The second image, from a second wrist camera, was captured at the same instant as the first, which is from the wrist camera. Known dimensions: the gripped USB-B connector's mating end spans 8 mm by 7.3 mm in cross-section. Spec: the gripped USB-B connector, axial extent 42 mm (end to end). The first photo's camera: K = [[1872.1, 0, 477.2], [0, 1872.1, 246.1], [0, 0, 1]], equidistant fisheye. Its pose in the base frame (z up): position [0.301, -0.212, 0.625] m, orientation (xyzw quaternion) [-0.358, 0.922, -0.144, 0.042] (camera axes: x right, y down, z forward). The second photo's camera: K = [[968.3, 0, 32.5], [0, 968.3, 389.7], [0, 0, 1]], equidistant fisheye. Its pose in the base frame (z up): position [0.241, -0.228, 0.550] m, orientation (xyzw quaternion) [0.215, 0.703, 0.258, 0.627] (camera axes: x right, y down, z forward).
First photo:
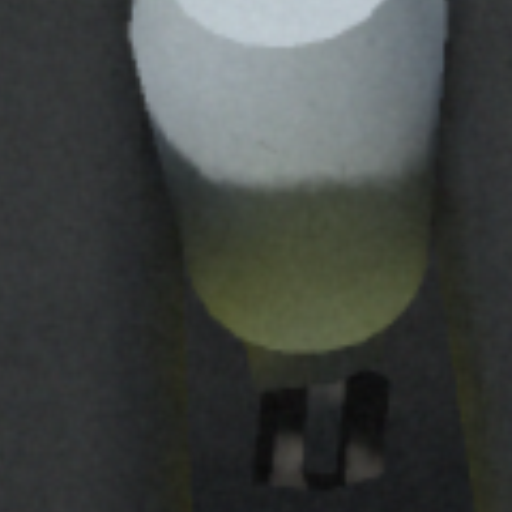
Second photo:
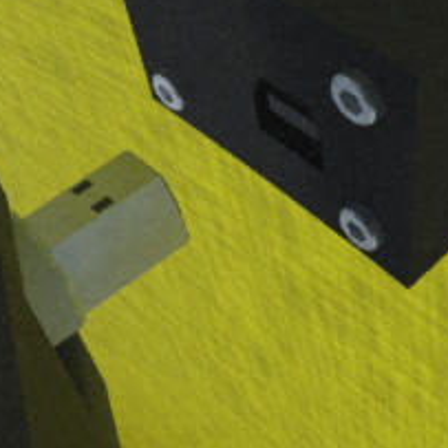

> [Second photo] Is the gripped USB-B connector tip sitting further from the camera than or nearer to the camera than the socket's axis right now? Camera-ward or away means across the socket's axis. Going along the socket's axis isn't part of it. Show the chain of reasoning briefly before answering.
The second photo: tip at (156, 191), socket at (287, 121)
The first photo: tip at (314, 319), socket at (322, 421)
Let g be the gap along the axis, d the offset away from the second photo's camera, and s the offset downward in the second photo
s ≈ -2.4 mm
In the second photo it looks 13.0 mm out along the axis: 0.9 g + 0.44 d + 0.01 s = 13.0
In the first photo it looks 5.6 mm out along the axis: 0.21 g + 0.81 d - 0.54 s = 5.6
Solving: g = 13.6 mm, d = 1.8 mm
Answer: further
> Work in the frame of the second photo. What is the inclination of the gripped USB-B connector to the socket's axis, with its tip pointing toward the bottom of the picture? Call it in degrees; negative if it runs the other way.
+4
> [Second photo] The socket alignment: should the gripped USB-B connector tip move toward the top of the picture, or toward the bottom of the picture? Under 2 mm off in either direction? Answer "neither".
down
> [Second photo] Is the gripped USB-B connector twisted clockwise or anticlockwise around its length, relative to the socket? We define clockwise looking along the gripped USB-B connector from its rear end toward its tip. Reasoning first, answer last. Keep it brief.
Across its tip, its midline runs from (144, 160) to (167, 220)
Matched to the socket, that would run from (149, 164) to (163, 216)
So it's rolled about 11° anticlockwise
Answer: anticlockwise
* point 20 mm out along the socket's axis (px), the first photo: (301, 342)
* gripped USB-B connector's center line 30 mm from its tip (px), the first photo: (293, 82)
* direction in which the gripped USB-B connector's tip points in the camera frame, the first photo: [-0.05, 0.36, 0.93]
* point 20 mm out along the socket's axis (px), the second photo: (124, 251)
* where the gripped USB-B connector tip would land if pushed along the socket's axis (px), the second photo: (264, 106)
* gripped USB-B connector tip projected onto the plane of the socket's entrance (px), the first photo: (327, 375)
